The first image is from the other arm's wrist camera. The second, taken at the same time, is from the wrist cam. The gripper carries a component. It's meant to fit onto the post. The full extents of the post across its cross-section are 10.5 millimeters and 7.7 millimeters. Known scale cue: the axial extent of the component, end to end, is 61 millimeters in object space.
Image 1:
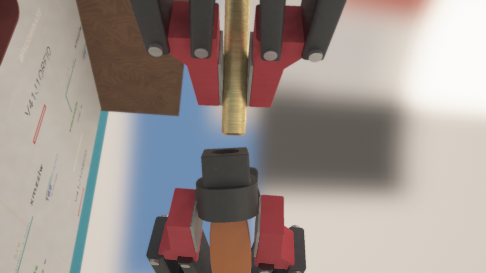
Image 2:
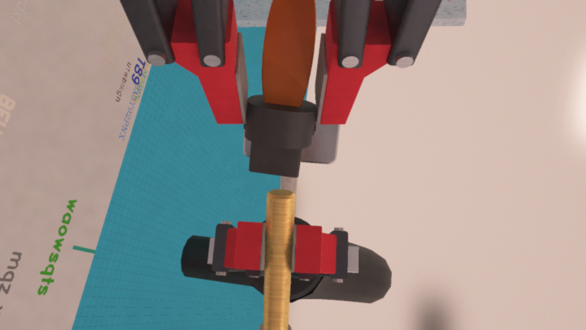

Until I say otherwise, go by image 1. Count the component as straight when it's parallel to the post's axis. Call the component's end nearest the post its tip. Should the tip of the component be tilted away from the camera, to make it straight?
Yes

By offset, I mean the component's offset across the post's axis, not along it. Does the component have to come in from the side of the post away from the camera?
No

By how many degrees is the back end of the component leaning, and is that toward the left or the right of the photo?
5°, toward the right.

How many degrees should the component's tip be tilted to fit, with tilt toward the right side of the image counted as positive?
5°
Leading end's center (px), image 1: [225, 151]
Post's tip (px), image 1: [233, 134]
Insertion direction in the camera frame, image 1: [0.03, -1.00, -0.09]
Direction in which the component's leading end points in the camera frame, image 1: [-0.05, -0.99, -0.15]
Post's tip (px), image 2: [281, 192]
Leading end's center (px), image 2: [275, 167]
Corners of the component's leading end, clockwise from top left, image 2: [254, 157], [299, 163], [298, 178], [248, 171]
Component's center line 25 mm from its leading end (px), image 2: [282, 103]
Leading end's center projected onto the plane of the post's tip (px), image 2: [274, 182]
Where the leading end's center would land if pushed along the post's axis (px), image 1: [225, 136]

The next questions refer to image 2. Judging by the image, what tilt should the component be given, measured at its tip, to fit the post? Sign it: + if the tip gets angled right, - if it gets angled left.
4°

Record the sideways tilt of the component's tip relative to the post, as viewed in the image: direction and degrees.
Left, 4°
